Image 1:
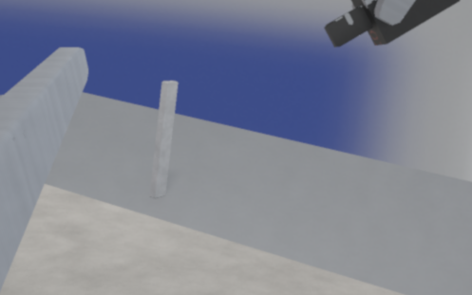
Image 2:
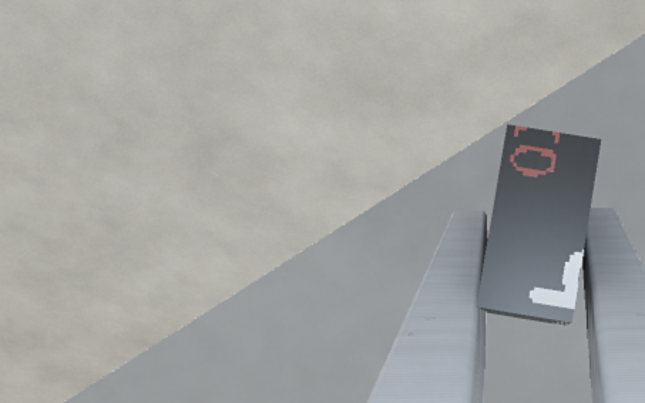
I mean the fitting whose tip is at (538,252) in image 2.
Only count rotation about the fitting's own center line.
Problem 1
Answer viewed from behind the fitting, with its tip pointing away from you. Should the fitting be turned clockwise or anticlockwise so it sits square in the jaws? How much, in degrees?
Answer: 10° anticlockwise
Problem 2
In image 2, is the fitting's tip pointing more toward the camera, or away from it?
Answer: away
